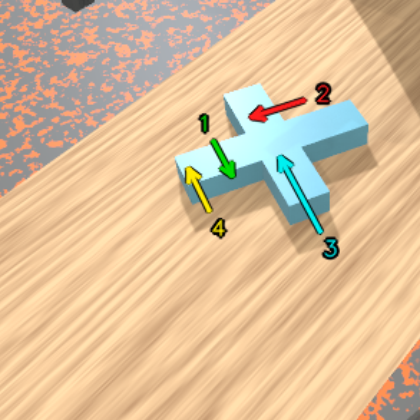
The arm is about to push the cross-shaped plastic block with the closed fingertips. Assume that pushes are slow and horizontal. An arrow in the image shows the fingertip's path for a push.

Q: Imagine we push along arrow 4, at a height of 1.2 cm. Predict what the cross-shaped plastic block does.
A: It slides, and turns clockwise by about 20° (seen from above).
